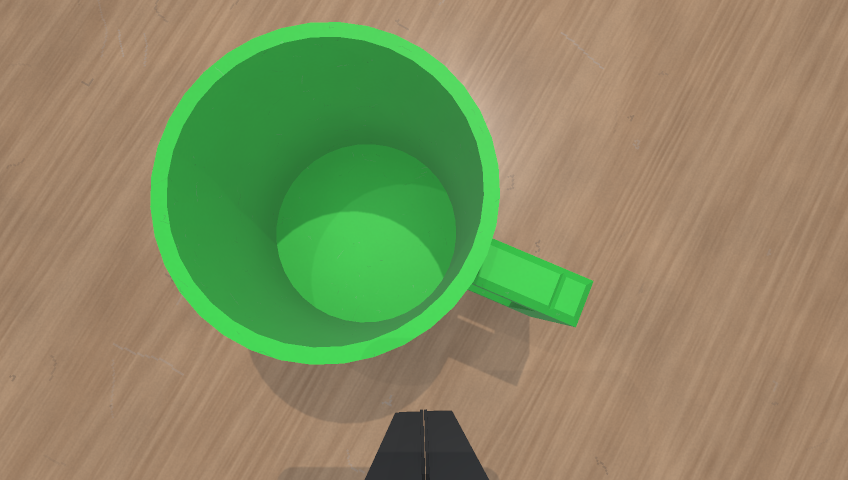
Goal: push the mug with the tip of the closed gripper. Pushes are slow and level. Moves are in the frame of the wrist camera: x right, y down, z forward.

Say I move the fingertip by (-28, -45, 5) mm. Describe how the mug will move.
It slides, and turns clockwise by about 25° (seen from above).

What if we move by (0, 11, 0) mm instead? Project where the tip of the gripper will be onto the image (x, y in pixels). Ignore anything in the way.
(423, 456)

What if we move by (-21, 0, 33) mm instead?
(367, 384)
